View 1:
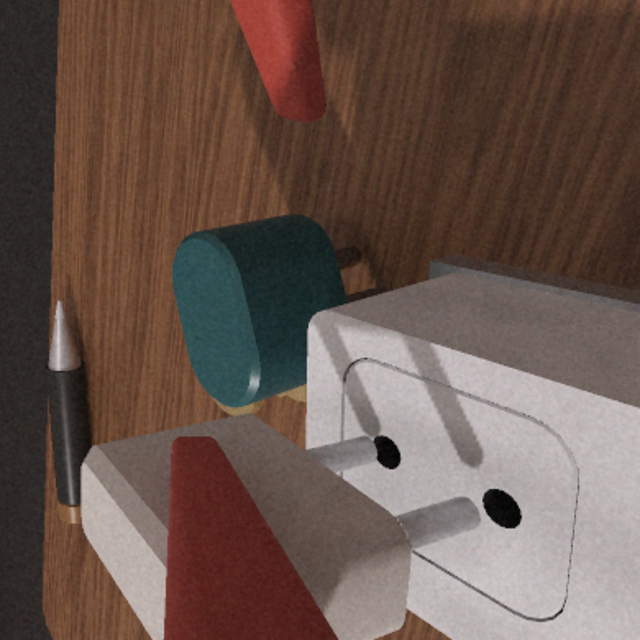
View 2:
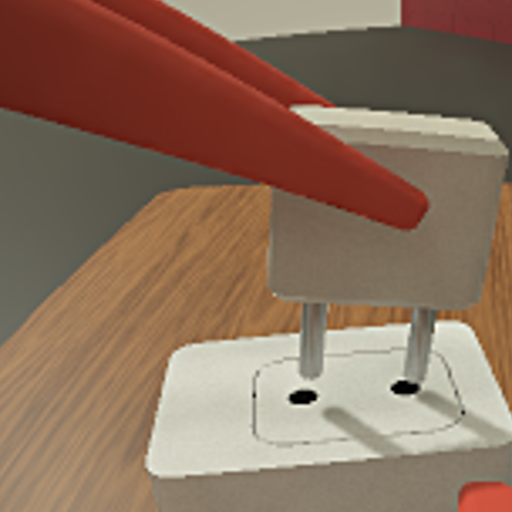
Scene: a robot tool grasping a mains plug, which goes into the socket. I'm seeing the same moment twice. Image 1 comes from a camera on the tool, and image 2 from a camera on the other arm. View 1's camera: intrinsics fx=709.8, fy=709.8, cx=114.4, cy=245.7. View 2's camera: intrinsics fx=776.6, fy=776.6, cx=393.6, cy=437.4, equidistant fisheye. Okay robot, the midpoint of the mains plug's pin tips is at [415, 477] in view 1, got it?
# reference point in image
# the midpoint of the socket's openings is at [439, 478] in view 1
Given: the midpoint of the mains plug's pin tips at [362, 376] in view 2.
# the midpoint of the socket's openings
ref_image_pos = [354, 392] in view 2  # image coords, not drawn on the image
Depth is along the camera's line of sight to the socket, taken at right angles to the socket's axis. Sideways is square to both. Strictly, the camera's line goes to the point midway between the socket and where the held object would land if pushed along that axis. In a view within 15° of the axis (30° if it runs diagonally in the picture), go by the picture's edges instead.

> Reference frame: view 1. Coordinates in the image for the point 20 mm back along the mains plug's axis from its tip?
[306, 508]
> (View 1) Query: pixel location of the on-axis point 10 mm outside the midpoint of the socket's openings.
[396, 500]
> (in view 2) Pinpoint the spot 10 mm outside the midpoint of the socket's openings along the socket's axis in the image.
[351, 344]
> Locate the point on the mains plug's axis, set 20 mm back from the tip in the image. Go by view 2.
[374, 277]
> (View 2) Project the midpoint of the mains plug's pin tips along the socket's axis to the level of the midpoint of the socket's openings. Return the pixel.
[363, 393]
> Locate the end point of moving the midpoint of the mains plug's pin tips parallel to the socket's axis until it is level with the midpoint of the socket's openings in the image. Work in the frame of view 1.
[430, 470]
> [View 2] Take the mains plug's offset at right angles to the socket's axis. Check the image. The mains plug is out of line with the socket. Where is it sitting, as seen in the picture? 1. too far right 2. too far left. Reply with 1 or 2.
1
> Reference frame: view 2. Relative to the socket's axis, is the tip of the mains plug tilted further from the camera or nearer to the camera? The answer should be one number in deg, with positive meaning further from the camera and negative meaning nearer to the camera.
2
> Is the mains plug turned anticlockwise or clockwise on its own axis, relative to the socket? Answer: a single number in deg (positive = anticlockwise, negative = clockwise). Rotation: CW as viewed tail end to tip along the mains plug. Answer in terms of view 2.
-1
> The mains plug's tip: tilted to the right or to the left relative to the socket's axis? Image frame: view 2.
Left
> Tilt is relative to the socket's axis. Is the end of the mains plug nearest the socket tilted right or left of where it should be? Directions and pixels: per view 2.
left
